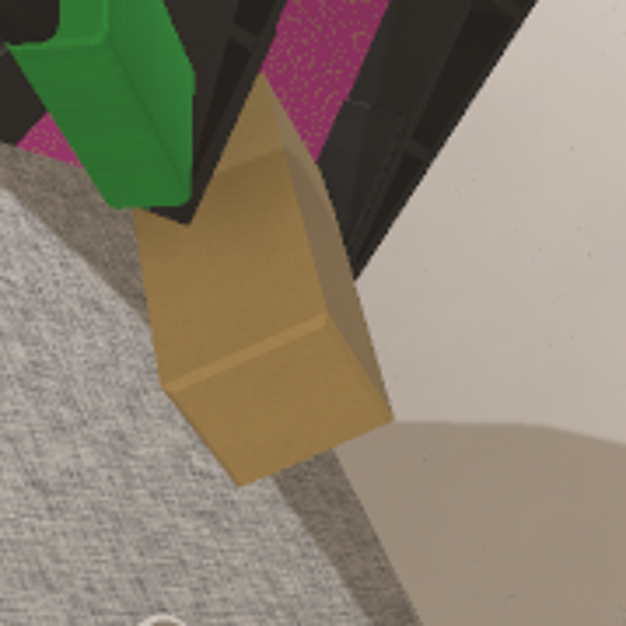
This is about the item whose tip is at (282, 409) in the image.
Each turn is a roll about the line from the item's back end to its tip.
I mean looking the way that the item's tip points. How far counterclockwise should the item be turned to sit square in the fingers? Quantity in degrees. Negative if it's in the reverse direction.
-19
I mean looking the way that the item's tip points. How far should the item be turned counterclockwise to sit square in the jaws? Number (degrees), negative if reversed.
-19
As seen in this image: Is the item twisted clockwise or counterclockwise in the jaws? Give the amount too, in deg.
Clockwise, 19°
